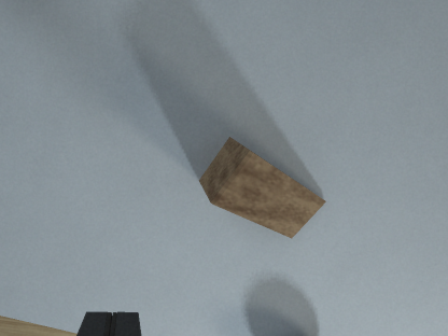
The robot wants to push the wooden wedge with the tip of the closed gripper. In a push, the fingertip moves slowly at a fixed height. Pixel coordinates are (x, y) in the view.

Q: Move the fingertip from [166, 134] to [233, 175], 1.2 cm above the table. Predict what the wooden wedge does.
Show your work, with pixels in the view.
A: In the view, it goes mostly right.
The center of mass is at [255, 188].
The push's line passes through the center of mass.
Pushing right, through the center of mass, slides it with almost no turn.
Answer: It slides along with almost no turn.
